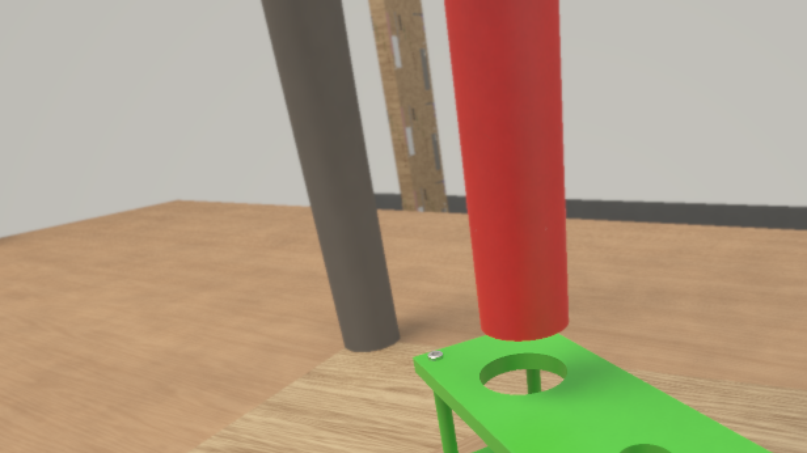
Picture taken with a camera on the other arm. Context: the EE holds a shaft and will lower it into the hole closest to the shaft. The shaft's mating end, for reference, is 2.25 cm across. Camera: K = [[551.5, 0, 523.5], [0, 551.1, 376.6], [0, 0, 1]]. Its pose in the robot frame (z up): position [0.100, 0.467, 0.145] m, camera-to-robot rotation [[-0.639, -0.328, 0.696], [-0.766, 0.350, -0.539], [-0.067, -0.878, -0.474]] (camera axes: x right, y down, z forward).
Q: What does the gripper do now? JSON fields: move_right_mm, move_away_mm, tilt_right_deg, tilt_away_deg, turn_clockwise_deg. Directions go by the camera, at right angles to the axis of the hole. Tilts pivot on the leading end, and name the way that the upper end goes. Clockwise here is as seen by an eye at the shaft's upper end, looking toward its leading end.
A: {"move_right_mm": -1.4, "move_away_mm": 8.8, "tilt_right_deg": 0, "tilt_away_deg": 0, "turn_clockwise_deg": 0}
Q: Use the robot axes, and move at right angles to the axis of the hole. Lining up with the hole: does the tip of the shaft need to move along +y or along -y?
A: -y
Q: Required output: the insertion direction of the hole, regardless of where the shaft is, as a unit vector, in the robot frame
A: [0.00, 0.00, -1.00]
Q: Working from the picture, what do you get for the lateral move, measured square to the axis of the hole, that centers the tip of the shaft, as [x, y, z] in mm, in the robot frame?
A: [7.8, -4.3, 0.0]
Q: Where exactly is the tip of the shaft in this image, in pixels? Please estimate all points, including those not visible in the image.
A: (524, 322)
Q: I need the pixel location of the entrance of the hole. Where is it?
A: (523, 372)
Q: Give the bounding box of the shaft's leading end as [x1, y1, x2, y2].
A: [480, 306, 569, 341]
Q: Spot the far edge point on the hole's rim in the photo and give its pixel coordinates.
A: (521, 353)
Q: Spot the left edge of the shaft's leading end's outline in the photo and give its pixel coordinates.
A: (480, 326)
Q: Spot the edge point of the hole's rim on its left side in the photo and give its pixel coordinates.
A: (479, 375)
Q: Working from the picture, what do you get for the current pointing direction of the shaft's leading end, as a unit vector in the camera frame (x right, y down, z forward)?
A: [0.07, 0.88, 0.47]
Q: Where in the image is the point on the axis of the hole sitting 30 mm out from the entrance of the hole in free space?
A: (515, 270)
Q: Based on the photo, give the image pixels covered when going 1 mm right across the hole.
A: 3.5
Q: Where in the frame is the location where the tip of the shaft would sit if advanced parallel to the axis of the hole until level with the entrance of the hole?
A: (529, 387)
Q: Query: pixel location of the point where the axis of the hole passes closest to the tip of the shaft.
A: (518, 310)
